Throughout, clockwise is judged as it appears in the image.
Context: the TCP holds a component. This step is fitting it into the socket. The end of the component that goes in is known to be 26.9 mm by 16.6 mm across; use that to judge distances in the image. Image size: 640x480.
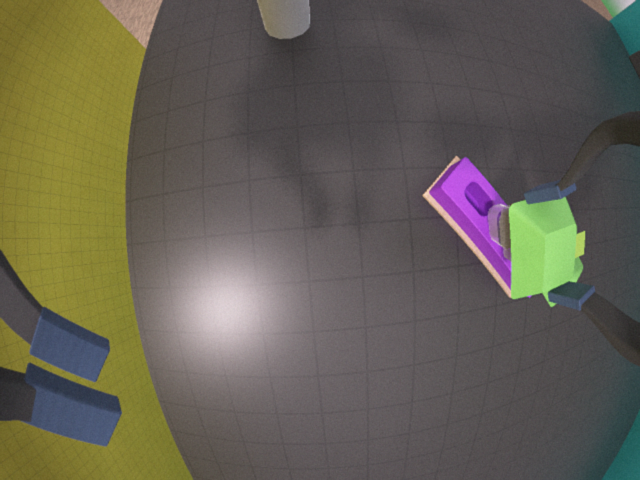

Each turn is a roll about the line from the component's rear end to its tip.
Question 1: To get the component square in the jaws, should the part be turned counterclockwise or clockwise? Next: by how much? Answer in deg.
7° counterclockwise
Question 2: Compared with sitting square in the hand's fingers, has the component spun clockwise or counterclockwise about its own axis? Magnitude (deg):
7° clockwise
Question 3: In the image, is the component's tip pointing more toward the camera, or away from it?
away
